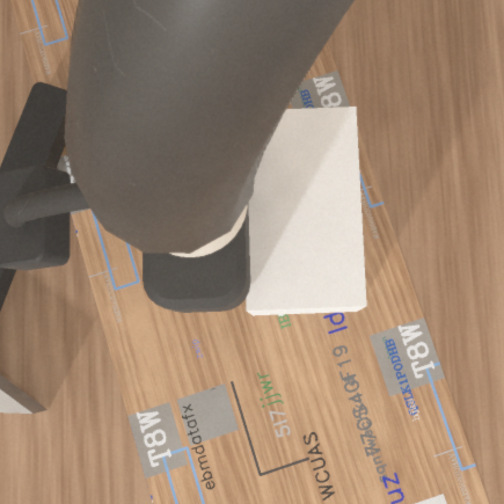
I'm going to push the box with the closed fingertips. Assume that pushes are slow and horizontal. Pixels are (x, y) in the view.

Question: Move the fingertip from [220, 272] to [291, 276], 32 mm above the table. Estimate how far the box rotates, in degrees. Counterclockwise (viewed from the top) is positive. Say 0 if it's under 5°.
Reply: 22
